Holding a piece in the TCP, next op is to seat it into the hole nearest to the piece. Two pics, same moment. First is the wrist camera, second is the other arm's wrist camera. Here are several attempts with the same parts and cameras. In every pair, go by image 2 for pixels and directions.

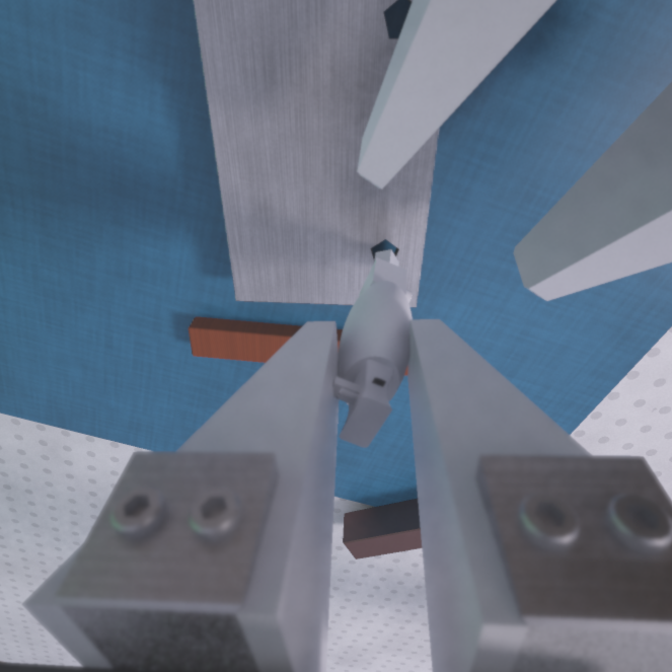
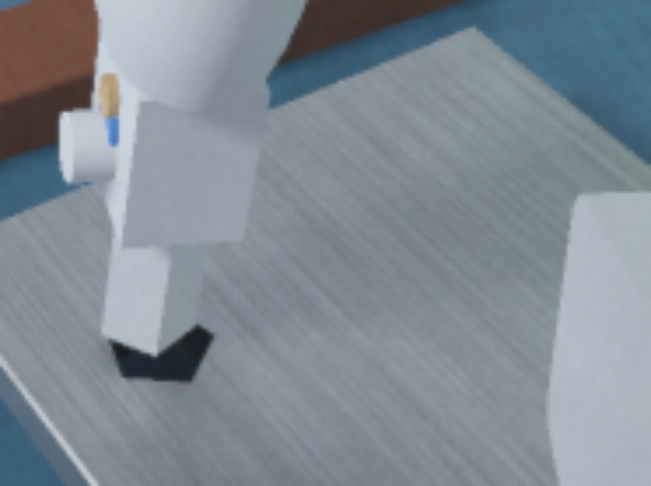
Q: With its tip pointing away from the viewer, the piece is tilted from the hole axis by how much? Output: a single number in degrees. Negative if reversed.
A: -3
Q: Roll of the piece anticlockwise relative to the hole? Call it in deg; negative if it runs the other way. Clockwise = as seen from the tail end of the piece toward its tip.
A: -20
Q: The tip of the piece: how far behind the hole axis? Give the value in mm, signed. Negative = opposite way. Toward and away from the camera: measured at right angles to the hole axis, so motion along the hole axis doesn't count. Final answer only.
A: 1.2
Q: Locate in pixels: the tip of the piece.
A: (144, 321)
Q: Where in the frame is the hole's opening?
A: (159, 344)
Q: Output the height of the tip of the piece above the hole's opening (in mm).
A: 1.6

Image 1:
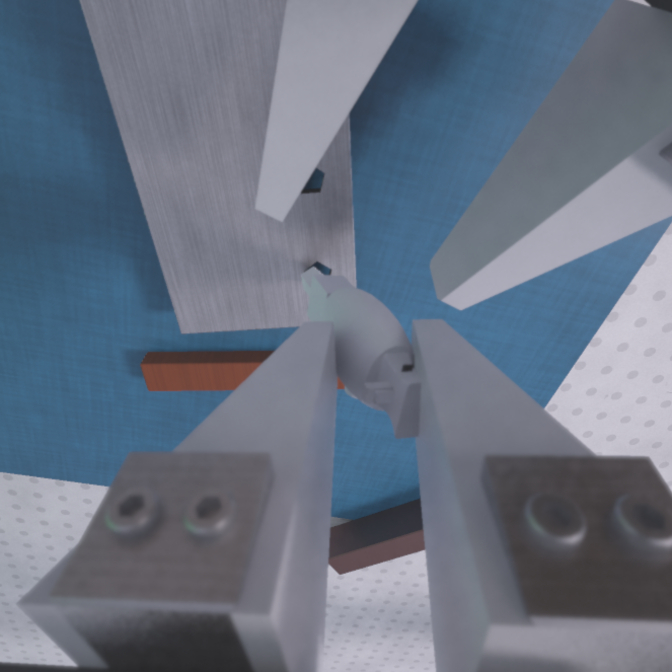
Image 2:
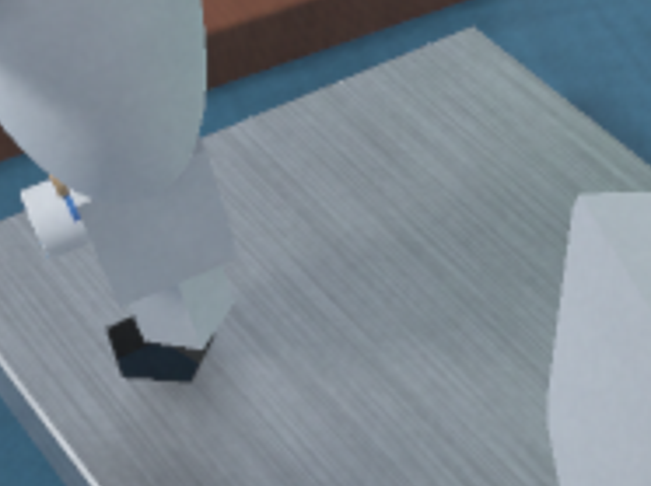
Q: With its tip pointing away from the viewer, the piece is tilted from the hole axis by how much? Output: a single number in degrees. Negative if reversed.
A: 14
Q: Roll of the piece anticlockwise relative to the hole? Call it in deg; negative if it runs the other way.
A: -14
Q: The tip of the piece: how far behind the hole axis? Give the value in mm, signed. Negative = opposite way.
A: 0.8
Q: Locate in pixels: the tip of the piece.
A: (184, 311)
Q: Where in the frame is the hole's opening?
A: (159, 344)
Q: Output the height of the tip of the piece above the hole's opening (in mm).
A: 3.6

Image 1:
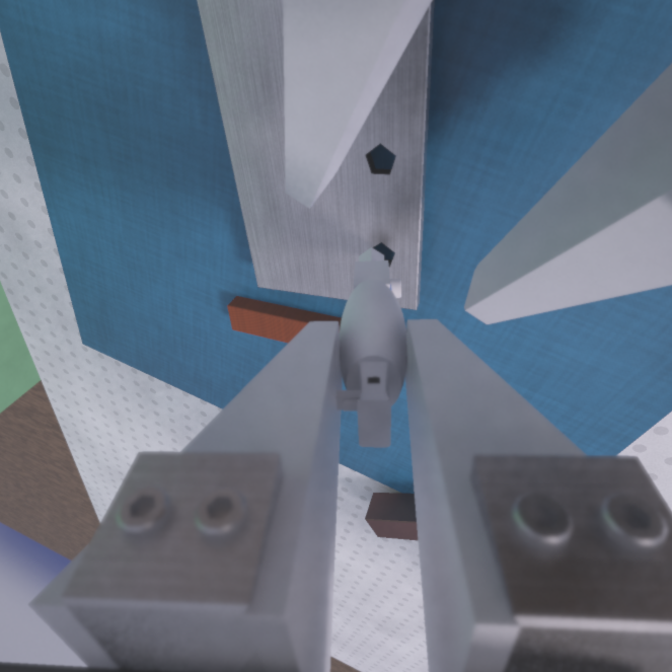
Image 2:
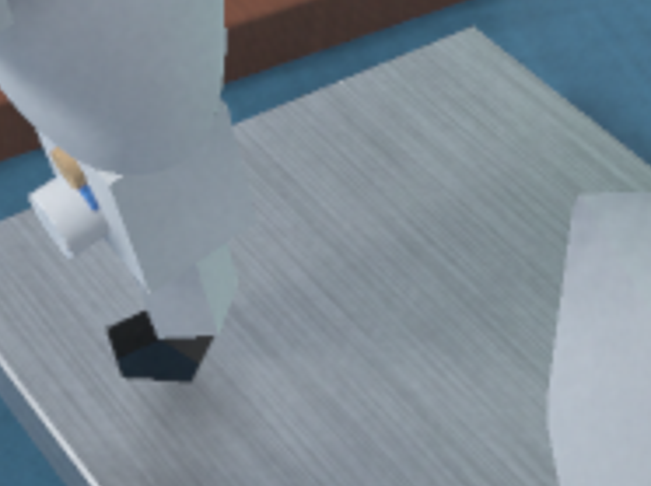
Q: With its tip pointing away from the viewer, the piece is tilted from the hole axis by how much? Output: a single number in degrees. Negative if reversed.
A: 13
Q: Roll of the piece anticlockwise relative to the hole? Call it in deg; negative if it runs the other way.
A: 0
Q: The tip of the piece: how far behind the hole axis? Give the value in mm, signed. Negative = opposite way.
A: -0.3
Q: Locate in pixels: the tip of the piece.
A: (190, 302)
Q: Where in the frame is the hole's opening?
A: (159, 344)
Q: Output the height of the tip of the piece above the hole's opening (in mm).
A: 5.9

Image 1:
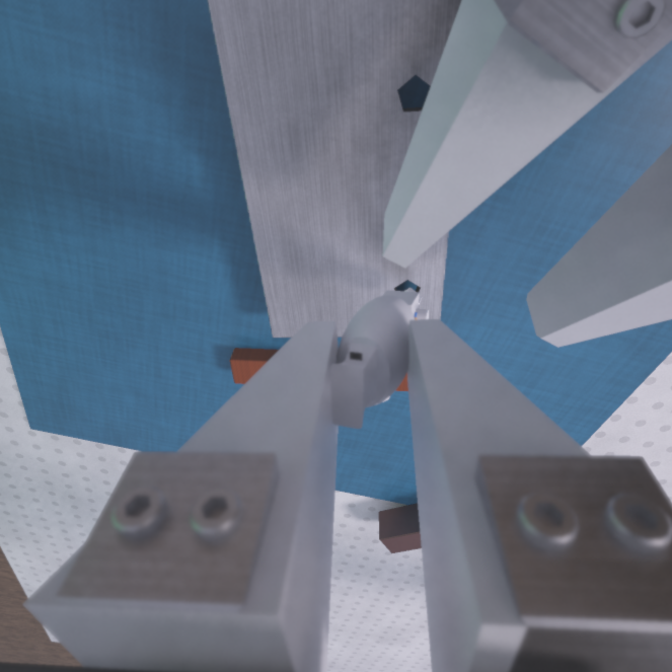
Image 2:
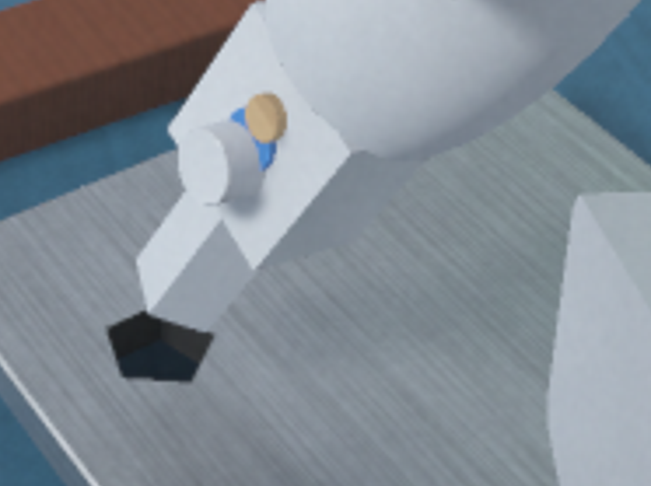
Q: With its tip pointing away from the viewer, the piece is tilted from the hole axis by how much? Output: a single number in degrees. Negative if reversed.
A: 8
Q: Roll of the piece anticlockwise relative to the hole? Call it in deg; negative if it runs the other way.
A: 0
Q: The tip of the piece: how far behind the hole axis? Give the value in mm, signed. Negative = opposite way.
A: -2.5
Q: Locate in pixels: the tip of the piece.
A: (179, 290)
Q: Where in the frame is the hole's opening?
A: (159, 344)
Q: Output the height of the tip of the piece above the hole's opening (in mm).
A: 9.7

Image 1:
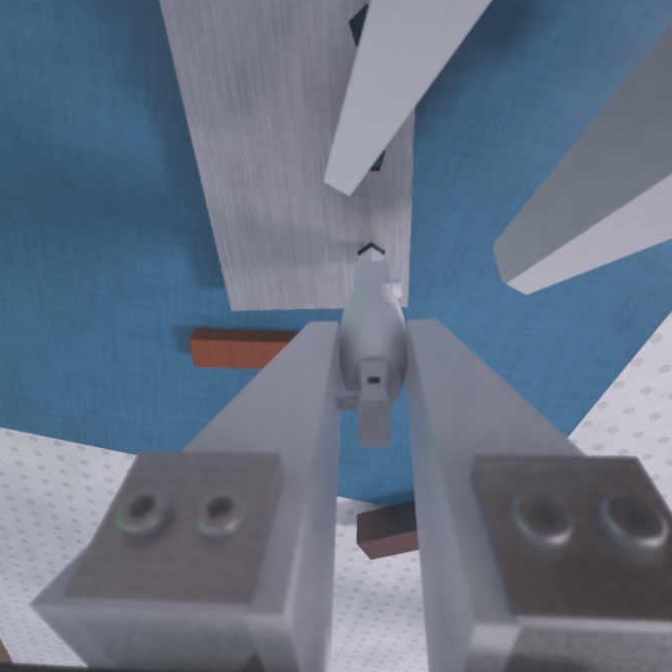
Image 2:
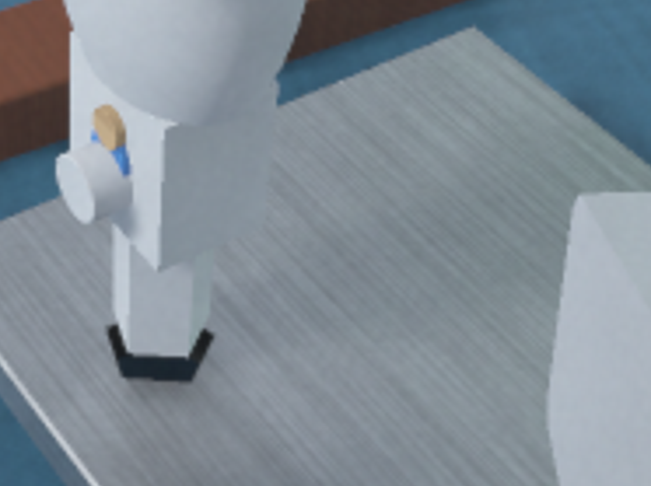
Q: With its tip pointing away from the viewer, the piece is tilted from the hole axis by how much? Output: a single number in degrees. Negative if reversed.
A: 0
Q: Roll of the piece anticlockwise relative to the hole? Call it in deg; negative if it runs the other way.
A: 0
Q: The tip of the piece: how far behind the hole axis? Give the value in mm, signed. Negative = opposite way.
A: 0.0
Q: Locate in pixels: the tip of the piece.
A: (160, 326)
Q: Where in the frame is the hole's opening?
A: (159, 344)
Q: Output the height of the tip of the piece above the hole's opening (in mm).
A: 2.4
